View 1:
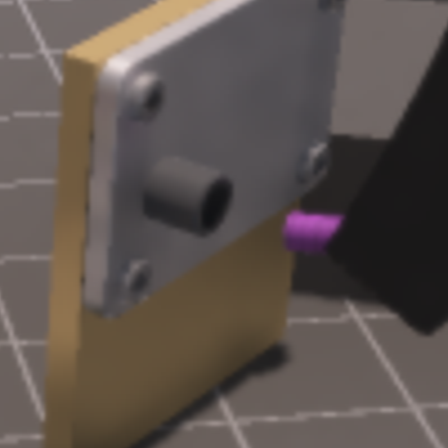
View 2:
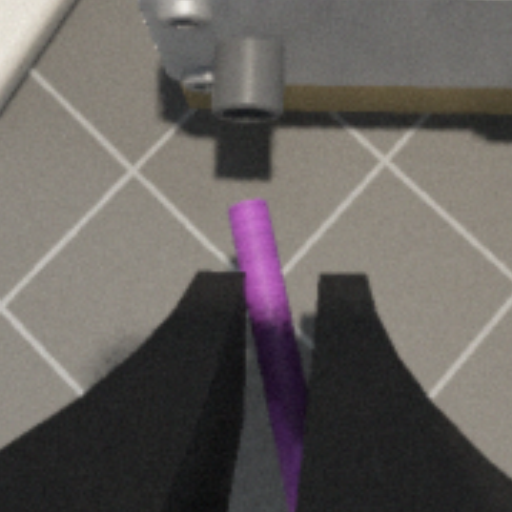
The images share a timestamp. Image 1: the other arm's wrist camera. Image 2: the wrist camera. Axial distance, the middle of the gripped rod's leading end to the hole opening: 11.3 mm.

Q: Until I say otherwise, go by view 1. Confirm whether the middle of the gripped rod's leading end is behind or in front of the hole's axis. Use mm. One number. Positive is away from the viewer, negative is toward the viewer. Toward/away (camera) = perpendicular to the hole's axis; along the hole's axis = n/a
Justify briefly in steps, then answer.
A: View 1: tip at (289, 231), hole at (215, 205)
View 2: tip at (247, 207), hole at (247, 115)
Let g be the gap along the axis, d the offset away from view 1's camera, and s the offset downward in view 1
s ≈ 0.1 mm
In view 1 it looks 10.3 mm out along the axis: 0.89 g + 0.46 d = 10.3
In view 2 it looks 0.5 mm across the axis (right is positive): 0.89 d - 0.45 s = 0.5
Solving: g = 11.3 mm, d = 0.6 mm
Answer: +0.6

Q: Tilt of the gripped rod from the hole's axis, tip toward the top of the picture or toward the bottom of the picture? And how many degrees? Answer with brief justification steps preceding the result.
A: Tip at (289, 231)
10 mm back along its center line: (365, 239)
If it were straight, that would be at (357, 254)
The difference has a component of 17.2 px toward the top of the picture
At about 7.86 px/mm, that's 17.2 / 7.86 = 2.2 mm
Its back end leans asin(2.2 / 10) = 13° that way, so its tip points toward the bottom of the picture
Answer: 13° down
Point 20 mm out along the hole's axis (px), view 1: (347, 250)
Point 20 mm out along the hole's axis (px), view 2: (240, 280)
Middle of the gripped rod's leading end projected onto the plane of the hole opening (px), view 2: (250, 116)
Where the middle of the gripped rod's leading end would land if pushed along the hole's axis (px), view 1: (216, 207)
